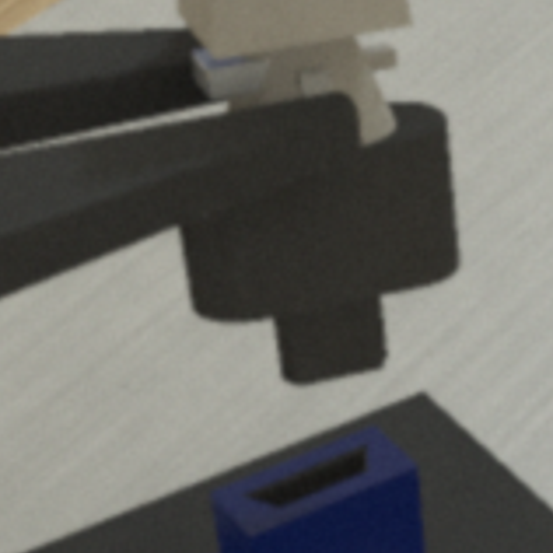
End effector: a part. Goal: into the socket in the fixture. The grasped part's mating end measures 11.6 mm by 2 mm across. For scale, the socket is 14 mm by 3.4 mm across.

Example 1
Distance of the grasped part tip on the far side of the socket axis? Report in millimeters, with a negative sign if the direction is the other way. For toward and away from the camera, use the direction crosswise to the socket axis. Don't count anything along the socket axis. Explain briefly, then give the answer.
Lower end at (338, 374), socket at (314, 479)
Gap along the axis ≈ 11.7 mm
Pushed straight in, it lands at (348, 465)
Its miss has a component of 10.6 px to the far side
Scale that way ≈ 5.74 px/mm
Offset = 10.6 / 5.74 = 1.8 mm
Answer: 1.8
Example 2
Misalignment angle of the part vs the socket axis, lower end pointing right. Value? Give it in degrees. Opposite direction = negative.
1
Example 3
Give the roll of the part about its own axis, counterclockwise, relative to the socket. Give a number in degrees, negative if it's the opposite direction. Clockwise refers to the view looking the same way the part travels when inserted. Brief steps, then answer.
Across its lower end, its midline runs from (289, 385) to (386, 364)
Matched to the socket, that would run from (293, 389) to (382, 360)
So it's rolled about 13° clockwise
Answer: -13
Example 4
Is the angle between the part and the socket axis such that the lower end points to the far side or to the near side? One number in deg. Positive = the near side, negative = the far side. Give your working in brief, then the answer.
If it were straight, the part would be seen about 55° from end-on
It's seen about 65° from end-on
Its top leans 65 - 55 = 10° to the far side, so its lower end points to the near side
Answer: 10
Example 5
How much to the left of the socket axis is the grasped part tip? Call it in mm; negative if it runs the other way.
-3.7
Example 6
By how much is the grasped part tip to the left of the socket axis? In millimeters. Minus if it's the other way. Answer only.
-3.7
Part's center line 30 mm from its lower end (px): (302, 91)
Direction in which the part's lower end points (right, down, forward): [0.05, 0.83, 0.56]
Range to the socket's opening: 24.3 cm
